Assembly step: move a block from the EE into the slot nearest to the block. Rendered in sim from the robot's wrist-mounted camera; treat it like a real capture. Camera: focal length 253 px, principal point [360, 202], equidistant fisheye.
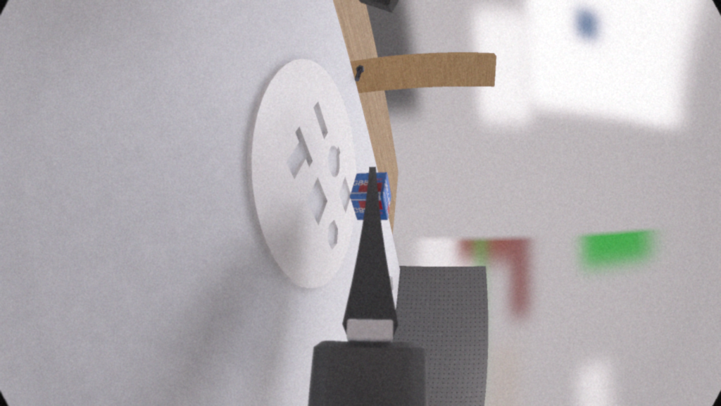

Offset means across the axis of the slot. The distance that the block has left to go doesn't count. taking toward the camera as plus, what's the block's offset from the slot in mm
+6 mm

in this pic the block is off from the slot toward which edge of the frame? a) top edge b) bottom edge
a

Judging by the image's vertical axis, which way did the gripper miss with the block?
Up
